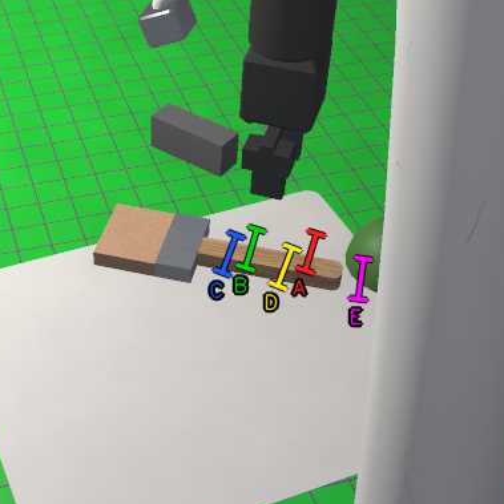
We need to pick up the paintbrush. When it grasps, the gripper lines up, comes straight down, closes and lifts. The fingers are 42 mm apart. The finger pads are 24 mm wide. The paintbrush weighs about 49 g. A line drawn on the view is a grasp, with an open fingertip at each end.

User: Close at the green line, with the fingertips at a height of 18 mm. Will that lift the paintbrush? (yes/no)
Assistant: no
